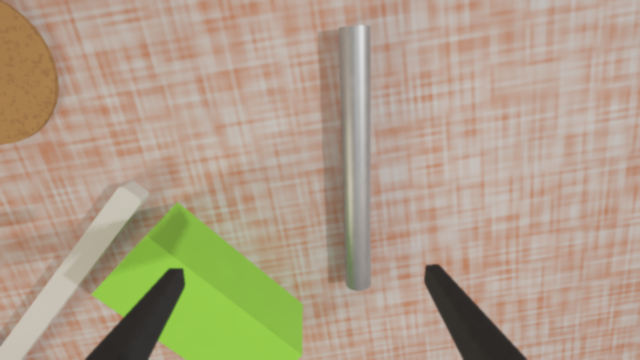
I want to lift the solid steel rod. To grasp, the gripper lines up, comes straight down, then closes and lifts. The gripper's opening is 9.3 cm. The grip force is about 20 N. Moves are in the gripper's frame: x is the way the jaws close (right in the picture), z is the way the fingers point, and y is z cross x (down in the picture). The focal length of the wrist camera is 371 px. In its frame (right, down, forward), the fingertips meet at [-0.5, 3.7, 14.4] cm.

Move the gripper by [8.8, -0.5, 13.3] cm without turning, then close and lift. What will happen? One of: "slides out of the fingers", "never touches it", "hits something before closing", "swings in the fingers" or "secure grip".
hits something before closing

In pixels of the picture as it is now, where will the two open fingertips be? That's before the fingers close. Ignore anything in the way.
[363, 166] and [488, 165]

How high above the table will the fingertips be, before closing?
1.3 cm

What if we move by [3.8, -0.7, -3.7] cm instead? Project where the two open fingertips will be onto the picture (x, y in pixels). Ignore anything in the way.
[277, 326] and [590, 320]

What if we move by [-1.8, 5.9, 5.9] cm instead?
[194, 309] and [354, 306]
